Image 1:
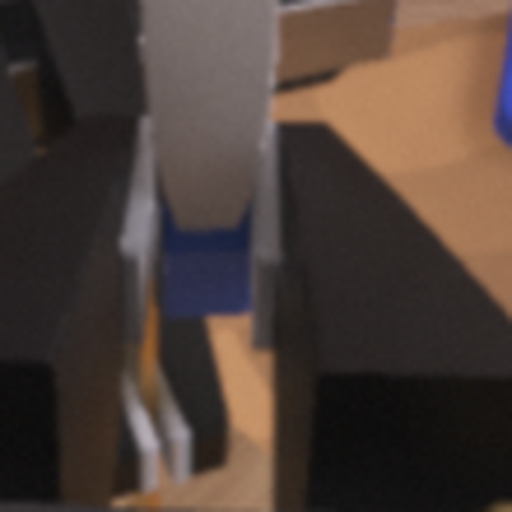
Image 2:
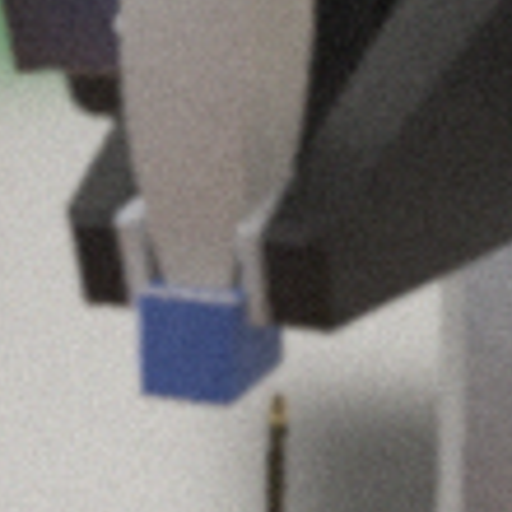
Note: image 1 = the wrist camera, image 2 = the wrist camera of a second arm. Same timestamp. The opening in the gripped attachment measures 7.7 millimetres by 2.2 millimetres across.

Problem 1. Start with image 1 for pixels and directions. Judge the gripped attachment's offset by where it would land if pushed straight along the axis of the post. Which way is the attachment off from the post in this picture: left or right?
right
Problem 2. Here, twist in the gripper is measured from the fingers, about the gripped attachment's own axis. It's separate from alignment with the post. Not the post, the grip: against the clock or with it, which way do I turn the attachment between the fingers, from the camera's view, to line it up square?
with
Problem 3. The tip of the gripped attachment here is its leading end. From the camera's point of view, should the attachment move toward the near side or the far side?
Toward the far side.
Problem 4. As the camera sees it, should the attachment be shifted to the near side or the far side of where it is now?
the far side
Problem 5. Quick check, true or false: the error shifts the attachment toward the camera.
True
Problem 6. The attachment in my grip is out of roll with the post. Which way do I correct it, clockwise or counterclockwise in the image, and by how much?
Counterclockwise, by 17.2°.
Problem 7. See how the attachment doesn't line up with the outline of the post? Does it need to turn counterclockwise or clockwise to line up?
counterclockwise
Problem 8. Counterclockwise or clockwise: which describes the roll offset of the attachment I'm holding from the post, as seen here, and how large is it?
Clockwise, 17.2°.
